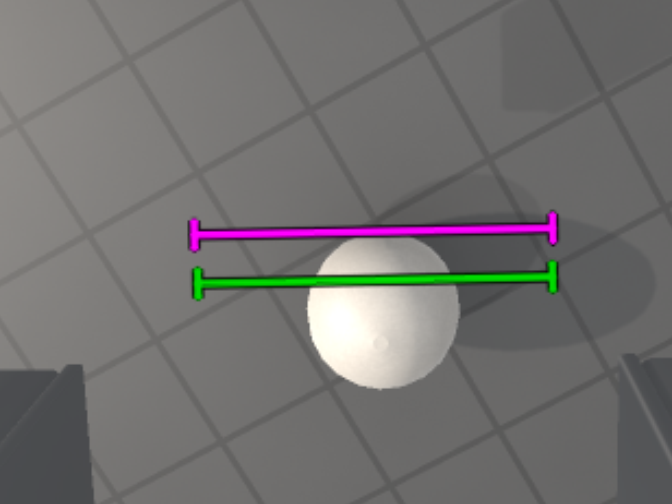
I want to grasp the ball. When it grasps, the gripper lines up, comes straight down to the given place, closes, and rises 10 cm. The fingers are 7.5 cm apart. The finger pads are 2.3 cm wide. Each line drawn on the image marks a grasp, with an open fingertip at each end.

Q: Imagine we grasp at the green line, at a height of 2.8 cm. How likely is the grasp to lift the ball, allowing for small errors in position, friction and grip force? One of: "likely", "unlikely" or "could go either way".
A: unlikely
